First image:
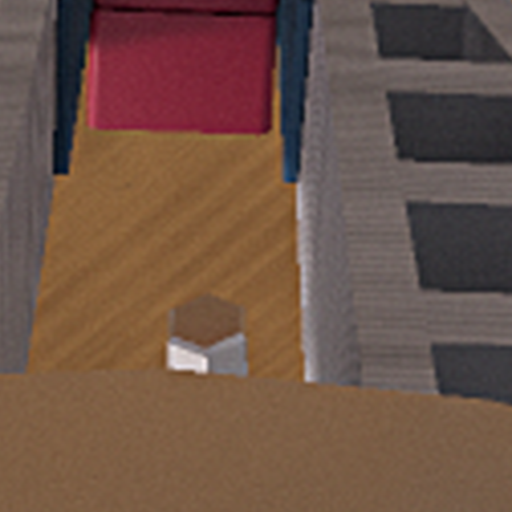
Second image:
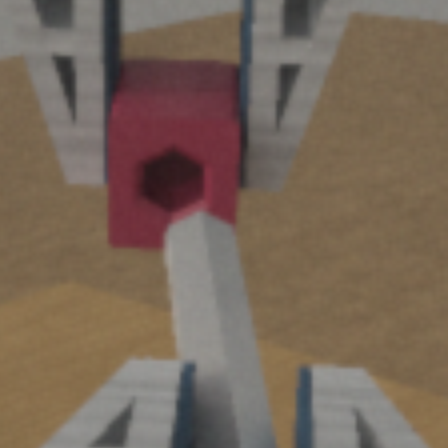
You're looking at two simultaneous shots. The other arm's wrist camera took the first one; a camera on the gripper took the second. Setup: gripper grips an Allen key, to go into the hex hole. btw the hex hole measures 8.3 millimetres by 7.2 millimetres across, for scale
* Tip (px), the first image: (206, 320)
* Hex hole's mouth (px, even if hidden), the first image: (181, 82)
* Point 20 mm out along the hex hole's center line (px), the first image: (170, 286)
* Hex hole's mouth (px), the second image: (173, 185)
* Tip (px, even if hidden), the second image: (199, 241)
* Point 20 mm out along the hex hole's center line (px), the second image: (167, 254)
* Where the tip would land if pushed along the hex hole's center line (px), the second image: (202, 167)
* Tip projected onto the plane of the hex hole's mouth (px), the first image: (219, 97)
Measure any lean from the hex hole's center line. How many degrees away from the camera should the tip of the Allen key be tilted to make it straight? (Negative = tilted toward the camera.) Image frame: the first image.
6°
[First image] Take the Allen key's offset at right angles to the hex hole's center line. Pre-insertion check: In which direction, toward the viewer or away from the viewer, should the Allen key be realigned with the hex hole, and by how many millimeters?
Away from the viewer, 2.3 mm
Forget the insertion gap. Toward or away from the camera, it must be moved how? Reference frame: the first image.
Away from the camera
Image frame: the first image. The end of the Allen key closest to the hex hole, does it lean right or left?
It leans left.
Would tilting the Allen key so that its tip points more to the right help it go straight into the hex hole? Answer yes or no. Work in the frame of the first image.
yes
